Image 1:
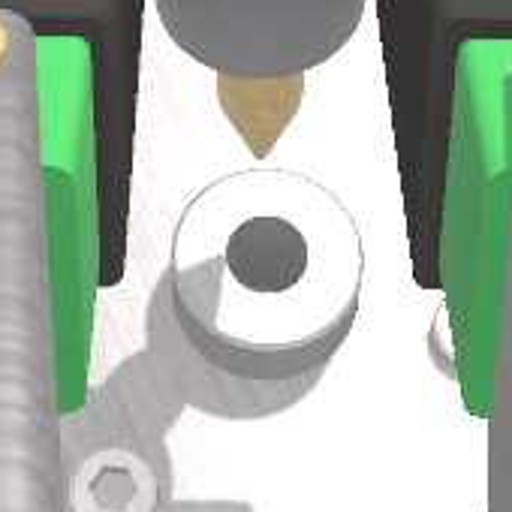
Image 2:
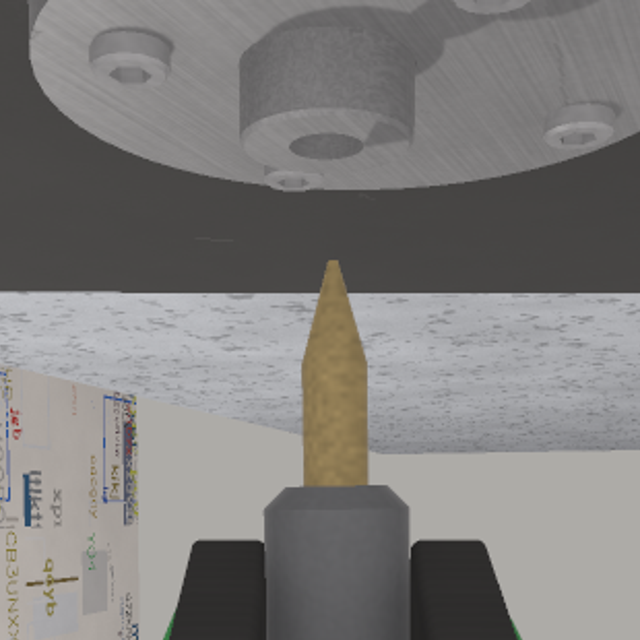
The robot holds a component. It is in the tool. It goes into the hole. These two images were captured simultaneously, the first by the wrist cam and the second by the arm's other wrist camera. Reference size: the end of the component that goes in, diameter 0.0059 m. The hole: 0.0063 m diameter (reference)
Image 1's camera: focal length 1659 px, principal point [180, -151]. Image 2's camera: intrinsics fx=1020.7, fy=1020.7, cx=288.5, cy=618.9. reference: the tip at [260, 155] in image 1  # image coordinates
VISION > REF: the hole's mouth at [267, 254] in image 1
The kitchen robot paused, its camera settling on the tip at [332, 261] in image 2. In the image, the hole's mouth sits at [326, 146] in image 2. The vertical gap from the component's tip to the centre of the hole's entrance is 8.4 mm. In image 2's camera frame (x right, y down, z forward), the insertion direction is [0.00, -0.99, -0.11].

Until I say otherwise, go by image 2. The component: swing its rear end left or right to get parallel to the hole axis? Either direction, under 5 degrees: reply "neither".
neither
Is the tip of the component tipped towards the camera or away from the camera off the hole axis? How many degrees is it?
1 degree towards
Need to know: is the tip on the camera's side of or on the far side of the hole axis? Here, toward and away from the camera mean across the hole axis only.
Far side
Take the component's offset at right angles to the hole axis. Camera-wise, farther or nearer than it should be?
Farther
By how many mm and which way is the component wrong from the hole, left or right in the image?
0.6 mm right
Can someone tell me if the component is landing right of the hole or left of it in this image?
It's landing right of it.
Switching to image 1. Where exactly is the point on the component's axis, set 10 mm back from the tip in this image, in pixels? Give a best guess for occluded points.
[260, 84]
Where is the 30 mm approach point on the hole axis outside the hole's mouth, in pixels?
[279, 50]
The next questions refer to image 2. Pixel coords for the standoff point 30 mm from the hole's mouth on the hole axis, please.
[324, 505]
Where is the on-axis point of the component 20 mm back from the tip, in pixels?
[336, 488]
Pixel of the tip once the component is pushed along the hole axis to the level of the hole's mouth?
[333, 162]
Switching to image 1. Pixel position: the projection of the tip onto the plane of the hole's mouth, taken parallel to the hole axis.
[258, 206]
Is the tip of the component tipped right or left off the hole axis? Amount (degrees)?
1 degree right
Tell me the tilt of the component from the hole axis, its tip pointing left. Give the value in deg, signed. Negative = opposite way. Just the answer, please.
-1
